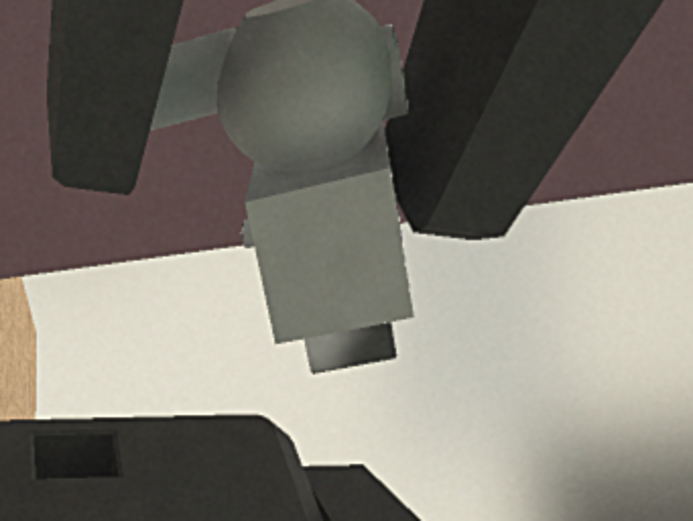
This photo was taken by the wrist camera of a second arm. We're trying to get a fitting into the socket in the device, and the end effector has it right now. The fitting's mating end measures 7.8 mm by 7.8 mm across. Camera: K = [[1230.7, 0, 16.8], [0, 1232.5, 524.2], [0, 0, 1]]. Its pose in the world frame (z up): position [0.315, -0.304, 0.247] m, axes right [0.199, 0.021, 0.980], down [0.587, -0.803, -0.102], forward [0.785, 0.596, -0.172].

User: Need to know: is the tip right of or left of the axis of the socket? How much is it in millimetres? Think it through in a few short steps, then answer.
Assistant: Tip at (353, 351), socket at (75, 453)
Gap along the axis ≈ 10.6 mm
Pushed straight in, it lands at (338, 446)
Its miss has a component of 261.6 px right
Scale that way ≈ 10.14 px/mm
Offset = 261.6 / 10.14 = 25.8 mm
Answer: Right, 25.8 mm
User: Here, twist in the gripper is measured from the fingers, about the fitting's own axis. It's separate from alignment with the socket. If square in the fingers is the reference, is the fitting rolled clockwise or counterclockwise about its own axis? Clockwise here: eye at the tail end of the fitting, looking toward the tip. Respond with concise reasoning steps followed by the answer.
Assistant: Across its tip, its midline runs from (311, 359) to (395, 343)
Square in the fingers, that would run from (313, 363) to (393, 339)
So it's rolled about 17° clockwise
Answer: Clockwise
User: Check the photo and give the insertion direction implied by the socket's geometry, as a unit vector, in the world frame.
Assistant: [0.94, -0.30, -0.17]
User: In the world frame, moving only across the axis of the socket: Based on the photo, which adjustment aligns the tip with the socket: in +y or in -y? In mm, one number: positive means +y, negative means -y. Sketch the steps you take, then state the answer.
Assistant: Move right ≈ -25.8 mm, along [0.13, -0.14, 0.98]
Move away from the camera ≈ -4.8 mm, along [0.32, 0.94, 0.09]
y: -25.8 × -0.14 + -4.8 × 0.94 = -0.9 mm
Answer: -0.9
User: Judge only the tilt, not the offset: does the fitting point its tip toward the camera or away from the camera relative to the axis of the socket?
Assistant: Toward
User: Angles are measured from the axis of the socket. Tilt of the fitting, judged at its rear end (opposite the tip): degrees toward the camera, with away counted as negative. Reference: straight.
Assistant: -7°
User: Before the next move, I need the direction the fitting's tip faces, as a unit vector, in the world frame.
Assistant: [0.89, -0.44, 0.12]
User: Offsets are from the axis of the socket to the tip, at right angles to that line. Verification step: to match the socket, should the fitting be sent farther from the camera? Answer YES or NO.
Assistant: NO
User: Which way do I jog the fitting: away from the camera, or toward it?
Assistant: toward
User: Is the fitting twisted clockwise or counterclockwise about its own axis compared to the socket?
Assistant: Clockwise
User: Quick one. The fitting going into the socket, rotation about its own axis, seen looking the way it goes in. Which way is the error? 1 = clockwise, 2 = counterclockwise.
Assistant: 1
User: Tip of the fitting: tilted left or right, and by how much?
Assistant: Right by 17°
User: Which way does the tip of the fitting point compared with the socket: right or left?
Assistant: Right
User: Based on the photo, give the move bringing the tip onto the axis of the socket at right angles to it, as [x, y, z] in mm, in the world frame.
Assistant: [-4.9, -1.1, -25.8]
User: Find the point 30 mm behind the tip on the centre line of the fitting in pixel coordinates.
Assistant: (292, 24)
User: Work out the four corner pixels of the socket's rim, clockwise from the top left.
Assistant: (33, 432), (112, 430), (119, 474), (35, 476)
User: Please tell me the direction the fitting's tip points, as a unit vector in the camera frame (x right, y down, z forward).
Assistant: [0.29, 0.86, 0.42]
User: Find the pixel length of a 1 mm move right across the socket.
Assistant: 10.0
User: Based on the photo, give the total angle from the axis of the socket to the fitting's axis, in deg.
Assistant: 18°
